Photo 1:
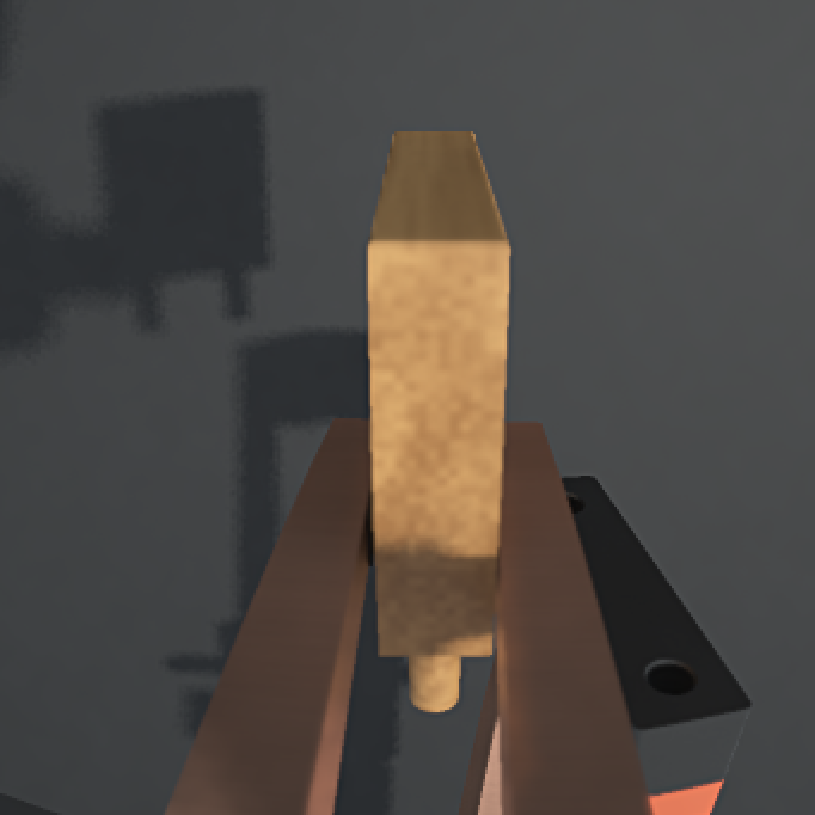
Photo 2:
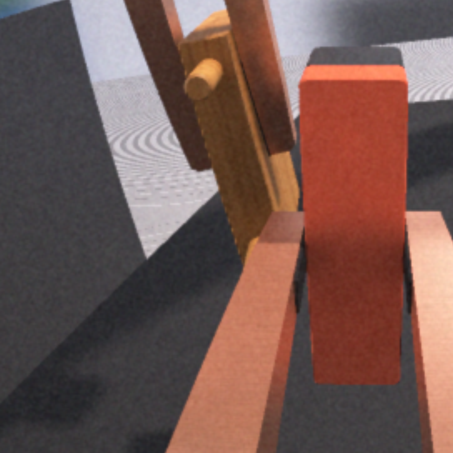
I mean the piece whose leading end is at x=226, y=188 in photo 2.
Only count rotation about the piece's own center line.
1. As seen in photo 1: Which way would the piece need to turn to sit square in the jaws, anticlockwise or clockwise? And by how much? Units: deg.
Clockwise, 2°
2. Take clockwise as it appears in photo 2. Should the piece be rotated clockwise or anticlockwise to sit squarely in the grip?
Anticlockwise
